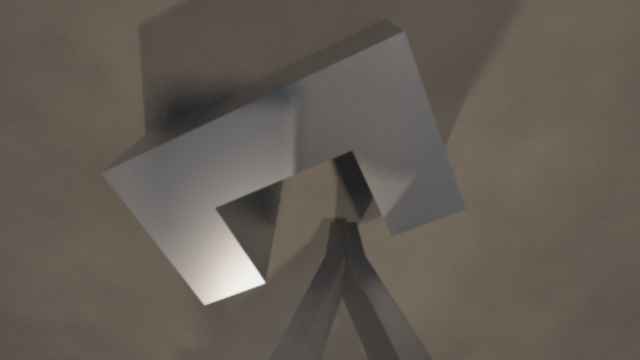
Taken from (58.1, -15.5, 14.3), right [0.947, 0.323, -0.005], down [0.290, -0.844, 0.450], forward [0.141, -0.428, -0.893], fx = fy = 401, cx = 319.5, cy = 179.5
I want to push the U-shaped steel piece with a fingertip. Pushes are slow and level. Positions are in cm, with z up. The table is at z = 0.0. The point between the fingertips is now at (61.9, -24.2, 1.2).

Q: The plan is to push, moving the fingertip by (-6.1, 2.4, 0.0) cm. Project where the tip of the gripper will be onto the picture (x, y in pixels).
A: (202, 145)

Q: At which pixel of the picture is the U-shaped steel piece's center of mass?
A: (284, 156)

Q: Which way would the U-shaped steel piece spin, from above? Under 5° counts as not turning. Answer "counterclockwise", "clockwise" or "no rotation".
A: clockwise

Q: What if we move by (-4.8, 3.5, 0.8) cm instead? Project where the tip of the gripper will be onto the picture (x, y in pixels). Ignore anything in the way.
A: (241, 135)

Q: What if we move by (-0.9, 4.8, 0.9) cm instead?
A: (369, 137)

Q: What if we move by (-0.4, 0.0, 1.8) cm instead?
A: (333, 270)

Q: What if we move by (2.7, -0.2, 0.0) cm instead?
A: (402, 265)
